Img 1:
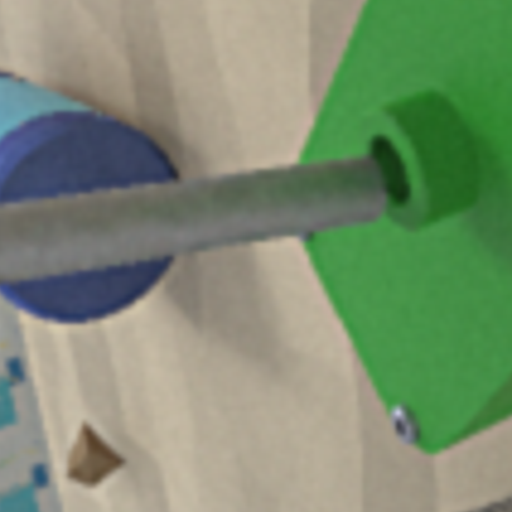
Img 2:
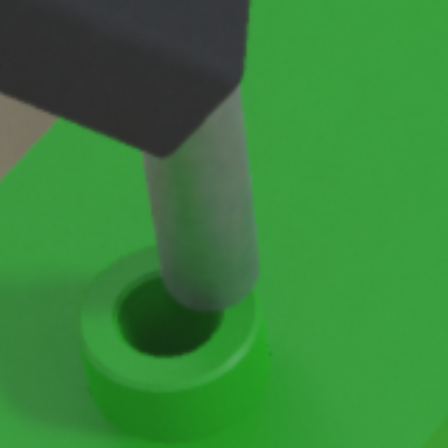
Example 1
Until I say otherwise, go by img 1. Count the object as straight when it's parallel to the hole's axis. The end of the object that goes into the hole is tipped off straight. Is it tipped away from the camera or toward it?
away

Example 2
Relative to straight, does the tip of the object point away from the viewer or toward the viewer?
away

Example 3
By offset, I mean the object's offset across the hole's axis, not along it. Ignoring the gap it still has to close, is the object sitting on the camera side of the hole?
No

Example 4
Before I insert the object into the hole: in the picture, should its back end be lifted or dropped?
Dropped

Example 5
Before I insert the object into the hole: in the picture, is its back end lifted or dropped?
Lifted

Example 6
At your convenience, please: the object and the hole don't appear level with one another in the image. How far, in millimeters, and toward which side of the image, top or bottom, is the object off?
Toward the bottom, 0.9 mm

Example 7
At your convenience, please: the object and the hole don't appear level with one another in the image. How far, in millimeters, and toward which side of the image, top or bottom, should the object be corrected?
Toward the top, 0.9 mm

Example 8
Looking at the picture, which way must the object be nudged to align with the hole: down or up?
Up
